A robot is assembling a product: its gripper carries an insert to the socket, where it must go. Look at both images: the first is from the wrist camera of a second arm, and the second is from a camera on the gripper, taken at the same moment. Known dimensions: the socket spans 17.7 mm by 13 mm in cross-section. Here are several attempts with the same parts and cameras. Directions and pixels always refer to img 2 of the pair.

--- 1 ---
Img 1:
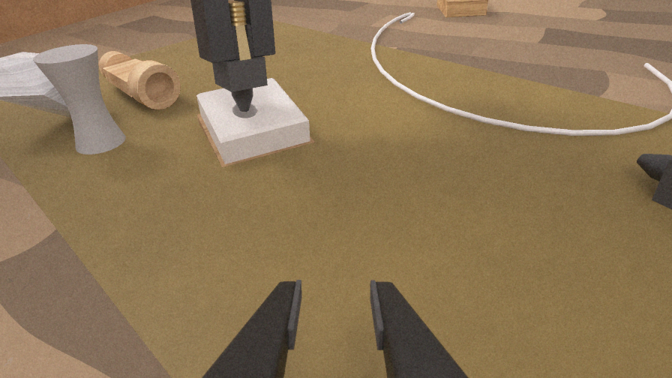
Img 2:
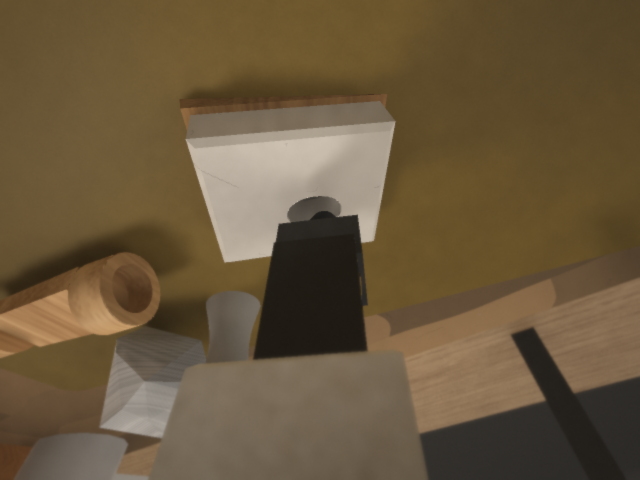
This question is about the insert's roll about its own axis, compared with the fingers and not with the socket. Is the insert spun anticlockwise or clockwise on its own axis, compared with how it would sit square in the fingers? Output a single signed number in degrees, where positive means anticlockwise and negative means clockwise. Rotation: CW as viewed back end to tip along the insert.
0

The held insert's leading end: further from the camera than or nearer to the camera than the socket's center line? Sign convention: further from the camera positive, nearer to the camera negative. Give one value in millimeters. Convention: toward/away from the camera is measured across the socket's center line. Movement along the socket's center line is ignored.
1.4
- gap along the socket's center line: 1.5 mm

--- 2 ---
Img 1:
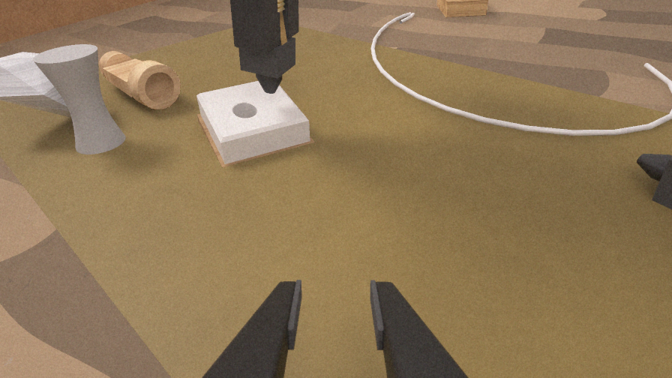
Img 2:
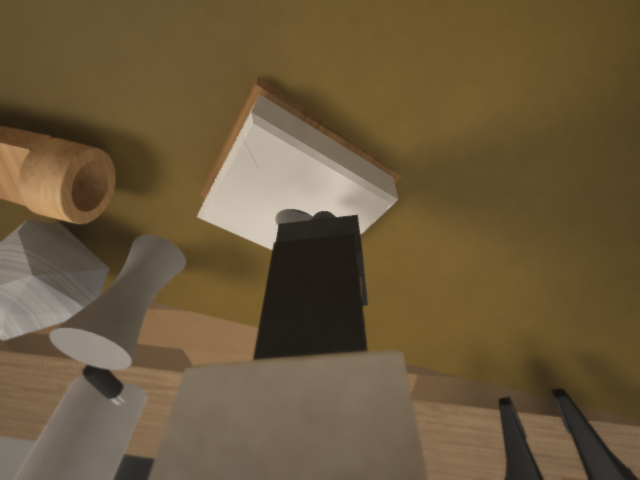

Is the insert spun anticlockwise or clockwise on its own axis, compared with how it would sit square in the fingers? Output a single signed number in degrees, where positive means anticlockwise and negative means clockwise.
0

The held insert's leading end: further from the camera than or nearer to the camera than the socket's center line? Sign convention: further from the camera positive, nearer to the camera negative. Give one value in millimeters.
-12.7
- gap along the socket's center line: 8.6 mm
